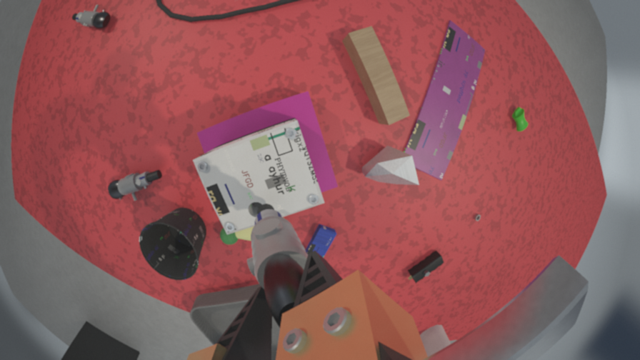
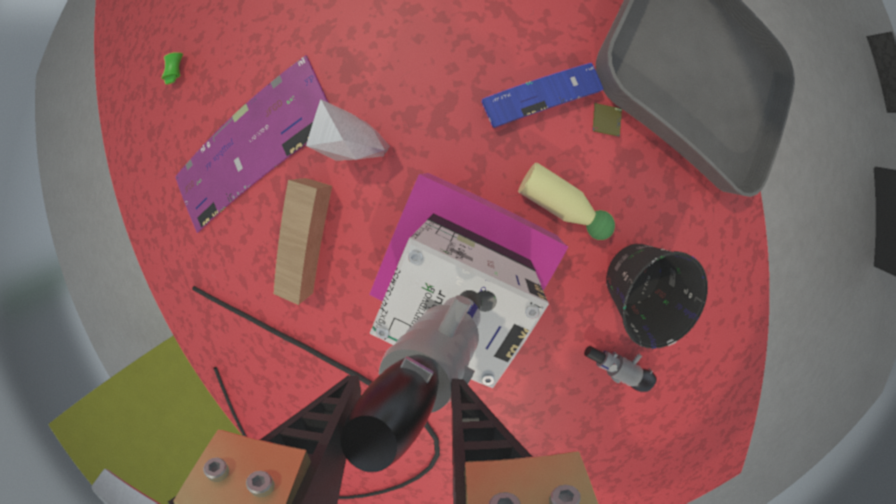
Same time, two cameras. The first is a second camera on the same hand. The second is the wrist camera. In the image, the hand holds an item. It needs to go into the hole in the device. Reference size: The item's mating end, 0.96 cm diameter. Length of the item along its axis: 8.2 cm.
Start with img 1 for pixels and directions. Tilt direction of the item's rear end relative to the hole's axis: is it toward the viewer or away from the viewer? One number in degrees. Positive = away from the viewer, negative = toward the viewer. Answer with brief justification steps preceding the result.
Leading end at [266, 211]
50 mm back along its center line: [279, 259]
If it were straight, that would be at [256, 267]
The difference has a component of 11.5 px toward the viewer
At about 2.18 px/mm, that's 11.5 / 2.18 = 5.3 mm
Its rear end leans asin(5.3 / 50) = 6° that way, so its leading end points away from the viewer
Answer: -6

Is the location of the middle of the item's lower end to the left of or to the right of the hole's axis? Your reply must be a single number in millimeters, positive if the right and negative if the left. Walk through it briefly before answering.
Leading end at [266, 211], hole at [256, 209]
Gap along the axis ≈ 7.1 mm
Pushed straight in, it lands at [266, 206]
Its miss has a component of 9.5 px to the right
Scale that way ≈ 1.7 px/mm
Offset = 9.5 / 1.7 = 5.6 mm
Answer: 5.6

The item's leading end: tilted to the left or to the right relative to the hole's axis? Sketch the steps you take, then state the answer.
Leading end at [266, 211]
50 mm back along its center line: [279, 259]
If it were straight, that would be at [256, 267]
The difference has a component of 21.1 px to the right
At about 2.77 px/mm, that's 21.1 / 2.77 = 7.6 mm
Its rear end leans asin(7.6 / 50) = 9° that way, so its leading end points to the left
Answer: Left

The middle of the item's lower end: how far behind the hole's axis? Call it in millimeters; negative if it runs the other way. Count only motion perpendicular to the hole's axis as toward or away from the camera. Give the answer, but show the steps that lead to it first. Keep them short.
Img 1: leading end at [266, 211], hole at [256, 209]
Img 2: leading end at [470, 301], hole at [485, 301]
Let g be the gap along the axis, d the offset away from img 1's camera, and s the offset to the right in img 1
s ≈ 5.6 mm
In img 1 it looks -0.6 mm out along the axis: 0.42 g + 0.91 d - 0.04 s = -0.6
In img 2 it looks 0.0 mm out along the axis: 0.41 g - 0.44 d - 0.8 s = 0.0
Solving: g = 7.0 mm, d = -3.6 mm
Answer: -3.6
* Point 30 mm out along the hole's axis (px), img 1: [249, 235]
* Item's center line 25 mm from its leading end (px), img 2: [453, 325]
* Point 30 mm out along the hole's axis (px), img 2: [484, 337]
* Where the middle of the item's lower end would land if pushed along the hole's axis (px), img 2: [471, 294]

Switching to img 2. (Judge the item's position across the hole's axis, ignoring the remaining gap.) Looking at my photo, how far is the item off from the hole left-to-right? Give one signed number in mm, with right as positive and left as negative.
-6.0 mm

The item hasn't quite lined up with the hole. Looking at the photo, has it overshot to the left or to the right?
It has overshot to the left.

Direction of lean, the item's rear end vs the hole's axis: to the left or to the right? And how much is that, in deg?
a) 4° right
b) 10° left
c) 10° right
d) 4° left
b

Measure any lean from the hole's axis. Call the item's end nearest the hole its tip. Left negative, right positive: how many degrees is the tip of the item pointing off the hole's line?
10°

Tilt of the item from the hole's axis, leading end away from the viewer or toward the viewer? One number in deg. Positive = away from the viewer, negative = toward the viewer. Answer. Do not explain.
4

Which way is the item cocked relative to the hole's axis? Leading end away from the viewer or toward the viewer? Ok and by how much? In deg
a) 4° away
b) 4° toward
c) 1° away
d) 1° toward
a
